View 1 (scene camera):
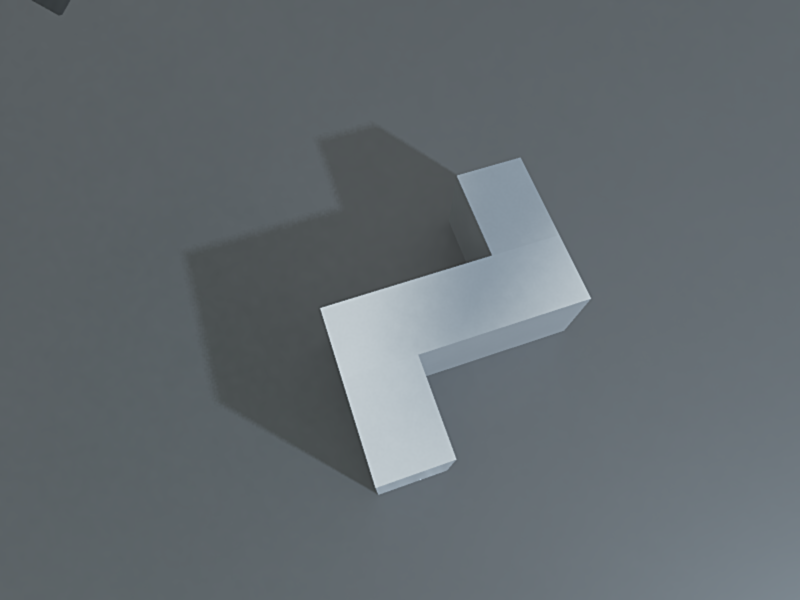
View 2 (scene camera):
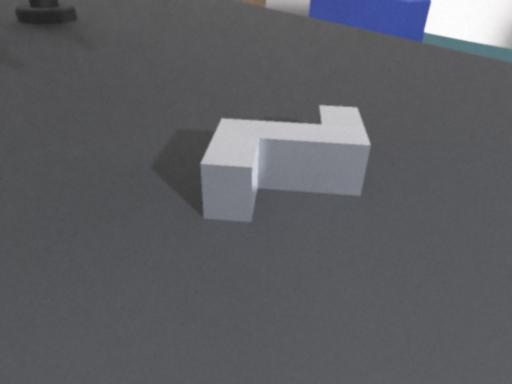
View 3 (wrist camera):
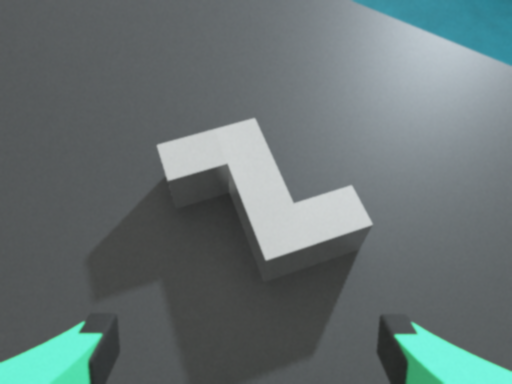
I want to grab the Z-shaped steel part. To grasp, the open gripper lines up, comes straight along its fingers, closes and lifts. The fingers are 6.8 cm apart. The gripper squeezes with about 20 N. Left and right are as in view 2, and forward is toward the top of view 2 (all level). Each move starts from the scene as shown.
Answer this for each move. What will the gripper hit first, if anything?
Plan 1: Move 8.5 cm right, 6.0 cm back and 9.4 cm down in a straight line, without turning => The Z-shaped steel part
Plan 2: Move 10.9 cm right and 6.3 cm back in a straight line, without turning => Nothing
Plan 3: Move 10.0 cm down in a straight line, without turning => The table
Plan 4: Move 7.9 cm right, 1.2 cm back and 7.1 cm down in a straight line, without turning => The Z-shaped steel part
